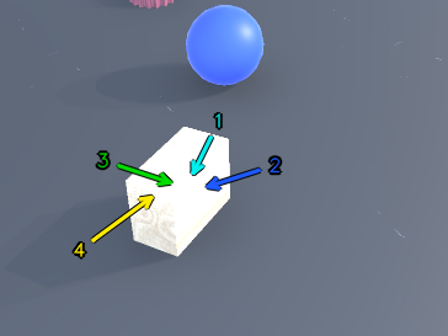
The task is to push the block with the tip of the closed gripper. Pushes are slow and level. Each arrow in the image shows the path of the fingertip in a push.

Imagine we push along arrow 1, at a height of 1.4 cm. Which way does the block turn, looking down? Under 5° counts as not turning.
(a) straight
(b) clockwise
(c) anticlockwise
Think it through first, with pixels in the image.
The push goes from (211, 137) to (193, 172).
In the image, it goes mostly down.
The center of mass is at (181, 189). Projected to the push's height, it's at (181, 196).
The push's line passes through the center of mass.
Pushing down, through the center of mass, slides it with almost no turn.
Answer: a
